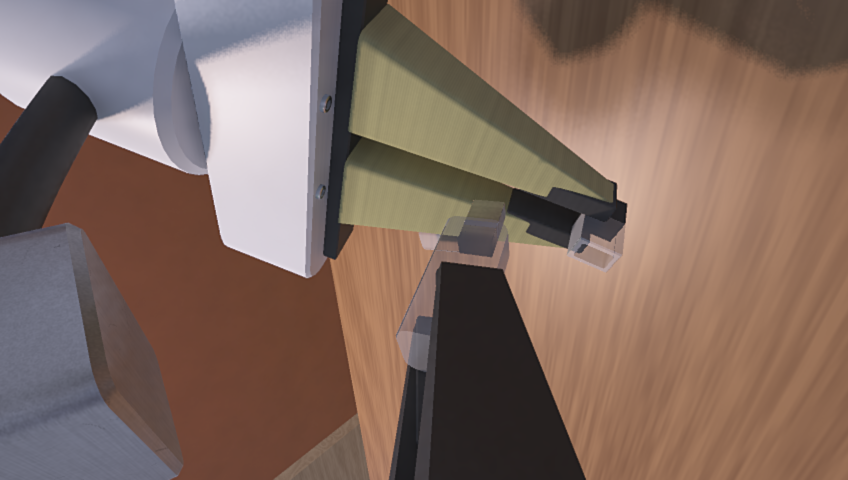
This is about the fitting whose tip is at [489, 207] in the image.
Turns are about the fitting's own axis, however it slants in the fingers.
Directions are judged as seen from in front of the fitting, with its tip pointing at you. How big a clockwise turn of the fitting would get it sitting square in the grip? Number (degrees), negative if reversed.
-23
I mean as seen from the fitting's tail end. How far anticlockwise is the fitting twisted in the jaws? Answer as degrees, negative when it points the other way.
23
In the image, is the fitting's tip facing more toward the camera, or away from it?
Away
